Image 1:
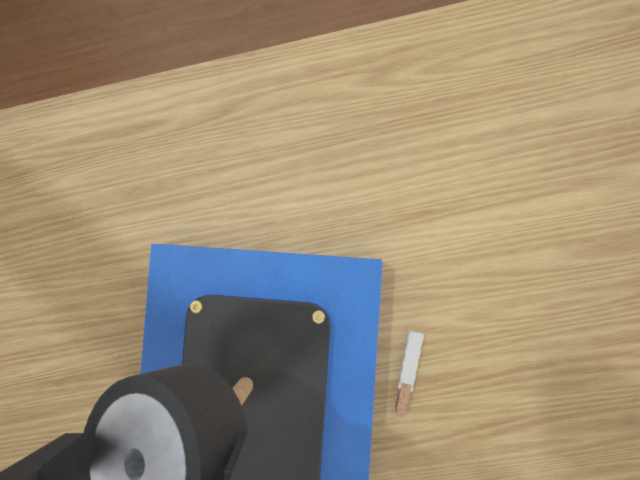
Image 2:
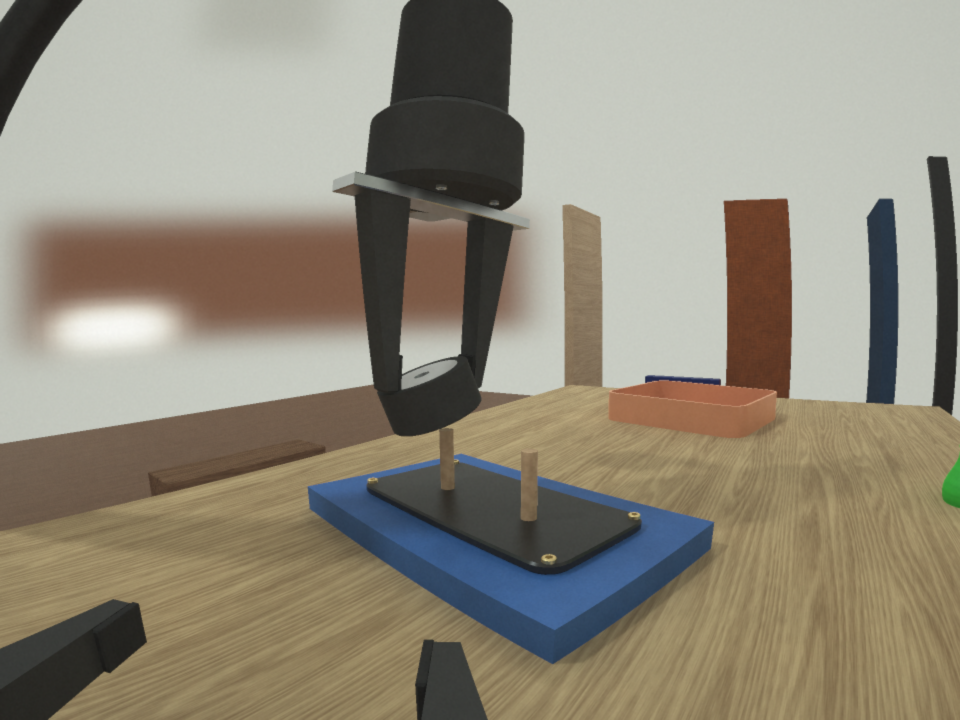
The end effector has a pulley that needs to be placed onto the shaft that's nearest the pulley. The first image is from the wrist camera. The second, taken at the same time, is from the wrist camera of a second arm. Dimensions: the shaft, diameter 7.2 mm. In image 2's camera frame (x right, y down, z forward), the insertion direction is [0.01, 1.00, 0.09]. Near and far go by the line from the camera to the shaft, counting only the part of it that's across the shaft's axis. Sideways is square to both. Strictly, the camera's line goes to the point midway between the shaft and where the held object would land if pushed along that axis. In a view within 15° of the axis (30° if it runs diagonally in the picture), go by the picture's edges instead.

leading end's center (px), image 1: (192, 435)
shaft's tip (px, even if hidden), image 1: (219, 420)
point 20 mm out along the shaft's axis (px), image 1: (194, 454)
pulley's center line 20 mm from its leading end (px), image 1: (139, 461)
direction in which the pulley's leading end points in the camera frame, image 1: [0.38, 0.17, 0.91]
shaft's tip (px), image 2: (446, 429)
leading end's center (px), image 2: (437, 415)
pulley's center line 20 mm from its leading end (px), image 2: (422, 378)
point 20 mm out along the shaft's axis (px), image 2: (445, 390)
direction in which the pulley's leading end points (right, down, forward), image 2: [0.34, 0.92, 0.21]
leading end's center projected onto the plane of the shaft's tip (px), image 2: (438, 432)
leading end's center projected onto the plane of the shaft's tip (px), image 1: (202, 422)
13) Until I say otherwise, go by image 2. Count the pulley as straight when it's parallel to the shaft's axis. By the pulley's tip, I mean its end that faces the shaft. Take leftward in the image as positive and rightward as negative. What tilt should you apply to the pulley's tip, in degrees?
19°
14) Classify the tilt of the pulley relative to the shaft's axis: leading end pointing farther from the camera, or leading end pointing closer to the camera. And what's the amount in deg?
farther, 6 deg
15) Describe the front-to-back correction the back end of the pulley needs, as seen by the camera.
Leaning away from the camera
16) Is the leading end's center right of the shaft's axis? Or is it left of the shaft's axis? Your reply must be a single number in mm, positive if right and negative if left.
-4
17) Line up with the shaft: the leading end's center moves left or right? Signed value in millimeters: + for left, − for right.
-4
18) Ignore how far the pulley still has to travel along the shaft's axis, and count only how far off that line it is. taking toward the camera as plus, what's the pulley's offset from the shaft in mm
+5 mm
